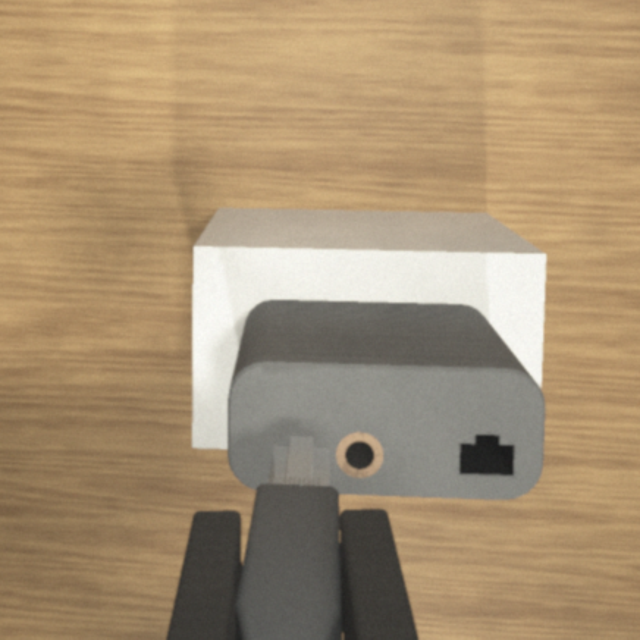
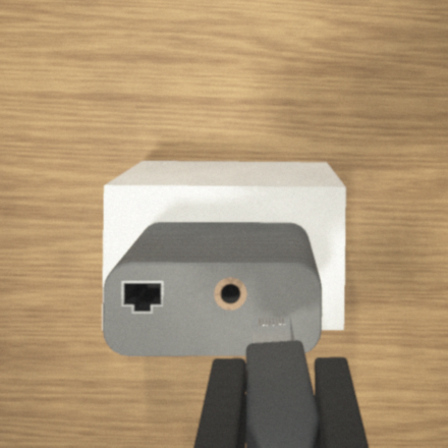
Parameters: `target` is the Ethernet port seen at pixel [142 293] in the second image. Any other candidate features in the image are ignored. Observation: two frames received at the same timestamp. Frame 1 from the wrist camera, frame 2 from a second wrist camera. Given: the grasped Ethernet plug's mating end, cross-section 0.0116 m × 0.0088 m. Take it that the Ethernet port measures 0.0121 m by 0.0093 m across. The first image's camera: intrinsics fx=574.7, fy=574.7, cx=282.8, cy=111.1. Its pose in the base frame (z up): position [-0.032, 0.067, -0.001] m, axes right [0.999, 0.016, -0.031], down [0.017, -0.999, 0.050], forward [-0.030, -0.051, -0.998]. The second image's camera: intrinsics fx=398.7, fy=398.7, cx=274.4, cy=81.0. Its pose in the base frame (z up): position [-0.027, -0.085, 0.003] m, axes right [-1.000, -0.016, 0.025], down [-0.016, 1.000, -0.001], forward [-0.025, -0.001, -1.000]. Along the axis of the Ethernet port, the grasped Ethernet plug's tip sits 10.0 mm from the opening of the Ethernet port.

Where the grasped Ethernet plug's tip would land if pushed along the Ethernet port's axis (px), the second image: (270, 309)
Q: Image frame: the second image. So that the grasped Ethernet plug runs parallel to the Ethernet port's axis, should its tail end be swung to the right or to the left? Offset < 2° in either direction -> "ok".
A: Left
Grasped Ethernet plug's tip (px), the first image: (301, 460)
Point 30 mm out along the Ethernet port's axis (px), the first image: (543, 573)
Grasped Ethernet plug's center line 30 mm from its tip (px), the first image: (292, 586)
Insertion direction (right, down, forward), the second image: [-0.02, 0.00, 1.00]
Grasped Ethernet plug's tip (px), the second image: (271, 327)
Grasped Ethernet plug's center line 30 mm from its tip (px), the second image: (279, 410)
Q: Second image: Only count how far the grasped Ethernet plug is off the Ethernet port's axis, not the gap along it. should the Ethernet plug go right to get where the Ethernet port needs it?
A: no
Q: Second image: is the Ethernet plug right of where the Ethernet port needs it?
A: yes
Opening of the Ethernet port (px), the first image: (486, 459)
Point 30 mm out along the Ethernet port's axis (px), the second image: (105, 358)
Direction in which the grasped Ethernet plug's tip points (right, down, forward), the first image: [0.08, -0.05, 1.00]
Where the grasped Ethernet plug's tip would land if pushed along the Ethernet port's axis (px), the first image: (301, 431)
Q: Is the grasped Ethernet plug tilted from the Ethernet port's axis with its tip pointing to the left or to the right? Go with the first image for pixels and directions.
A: Right
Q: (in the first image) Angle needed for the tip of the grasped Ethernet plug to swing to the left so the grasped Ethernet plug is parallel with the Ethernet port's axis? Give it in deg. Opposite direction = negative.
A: 3
